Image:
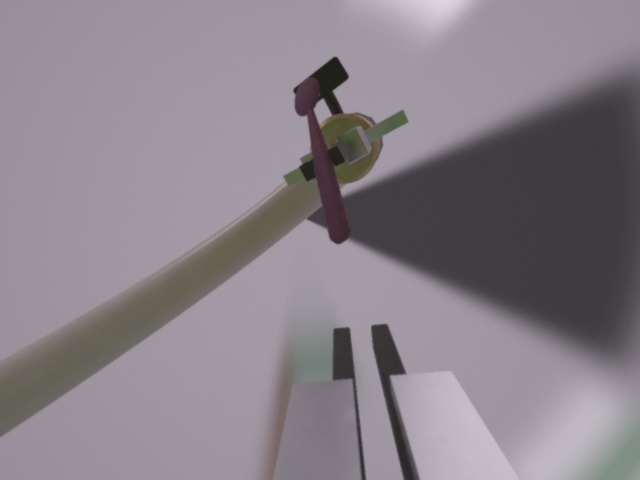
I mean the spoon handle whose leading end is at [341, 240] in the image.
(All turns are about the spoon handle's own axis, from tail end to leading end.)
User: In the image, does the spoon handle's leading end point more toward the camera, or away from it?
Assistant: Toward

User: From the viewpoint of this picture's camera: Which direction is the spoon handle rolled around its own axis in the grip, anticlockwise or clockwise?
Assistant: Anticlockwise
